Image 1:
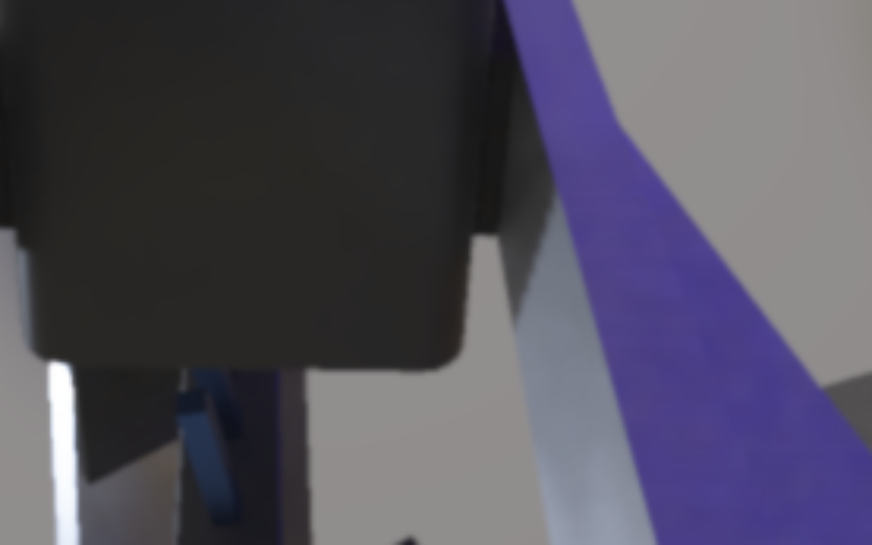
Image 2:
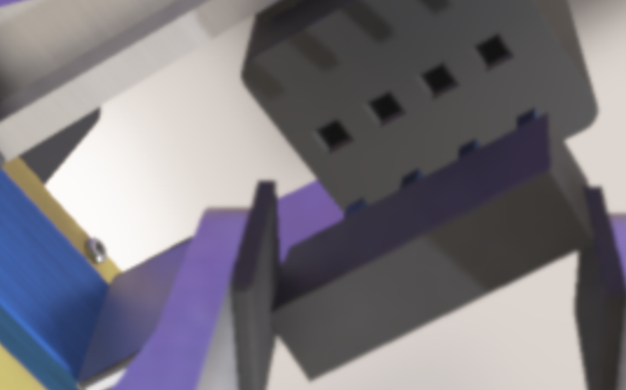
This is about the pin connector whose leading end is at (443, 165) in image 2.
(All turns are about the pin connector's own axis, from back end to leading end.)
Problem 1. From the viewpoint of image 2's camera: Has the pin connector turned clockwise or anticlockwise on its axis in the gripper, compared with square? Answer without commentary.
anticlockwise

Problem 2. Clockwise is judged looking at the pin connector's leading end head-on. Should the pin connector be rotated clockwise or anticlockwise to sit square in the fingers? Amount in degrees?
anticlockwise, 32°
